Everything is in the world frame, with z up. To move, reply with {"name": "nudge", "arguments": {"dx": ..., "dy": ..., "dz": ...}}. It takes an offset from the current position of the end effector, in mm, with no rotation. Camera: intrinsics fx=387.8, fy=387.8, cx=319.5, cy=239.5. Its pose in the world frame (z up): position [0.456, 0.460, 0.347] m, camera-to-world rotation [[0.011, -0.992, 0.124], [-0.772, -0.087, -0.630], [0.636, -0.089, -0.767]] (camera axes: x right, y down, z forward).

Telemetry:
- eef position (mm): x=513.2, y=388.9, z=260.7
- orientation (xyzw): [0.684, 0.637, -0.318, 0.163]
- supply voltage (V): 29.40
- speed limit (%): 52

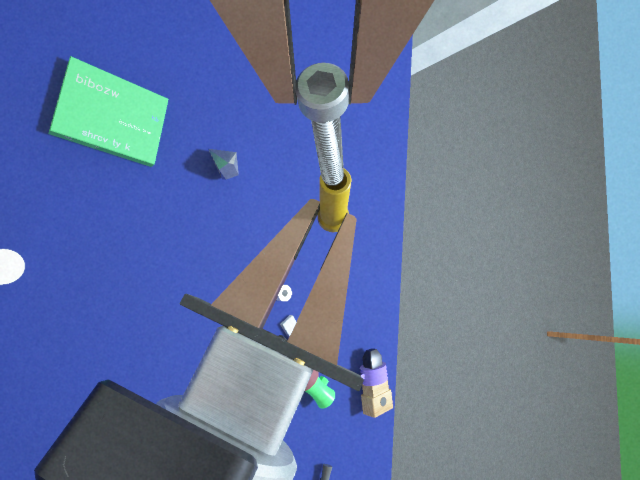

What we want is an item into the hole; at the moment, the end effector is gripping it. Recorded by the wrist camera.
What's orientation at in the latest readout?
[0.684, 0.637, -0.318, 0.163]

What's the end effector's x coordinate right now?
513.2
